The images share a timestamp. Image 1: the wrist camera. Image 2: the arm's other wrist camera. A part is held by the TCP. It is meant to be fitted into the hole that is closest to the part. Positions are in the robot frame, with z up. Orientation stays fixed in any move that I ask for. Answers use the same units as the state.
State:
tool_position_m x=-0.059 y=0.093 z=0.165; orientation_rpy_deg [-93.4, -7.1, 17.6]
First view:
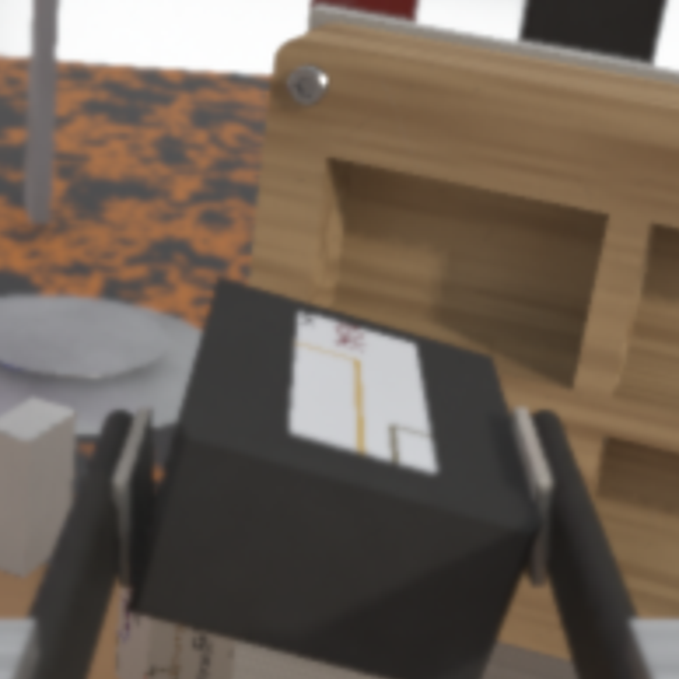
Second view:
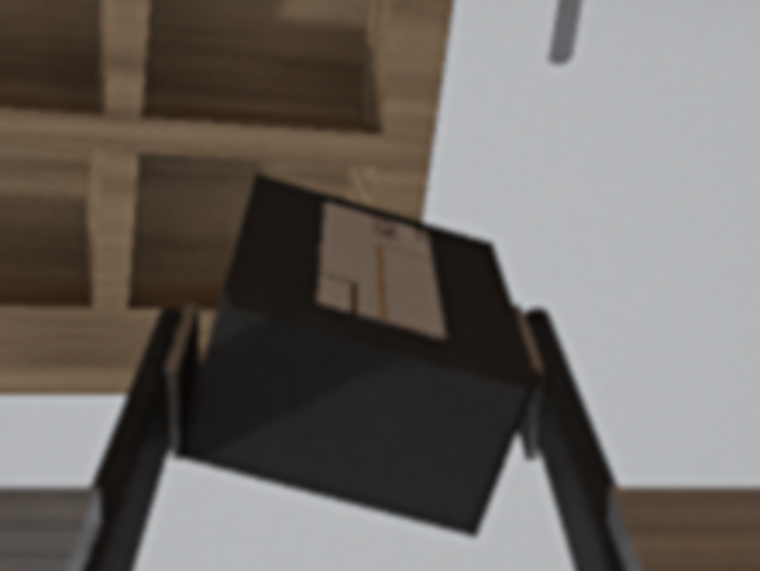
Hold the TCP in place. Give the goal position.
x=-0.059 y=0.093 z=0.165
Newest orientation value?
[-93.4, -7.1, 17.6]
